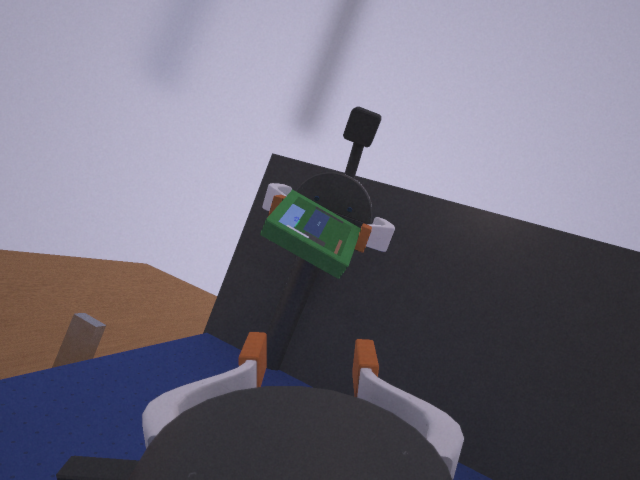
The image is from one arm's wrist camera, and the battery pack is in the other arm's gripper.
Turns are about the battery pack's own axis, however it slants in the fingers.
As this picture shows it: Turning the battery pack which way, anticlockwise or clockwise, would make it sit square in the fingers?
anticlockwise
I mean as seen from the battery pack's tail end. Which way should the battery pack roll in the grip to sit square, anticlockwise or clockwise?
clockwise
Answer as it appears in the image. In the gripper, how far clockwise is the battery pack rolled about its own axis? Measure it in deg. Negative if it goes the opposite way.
12.0
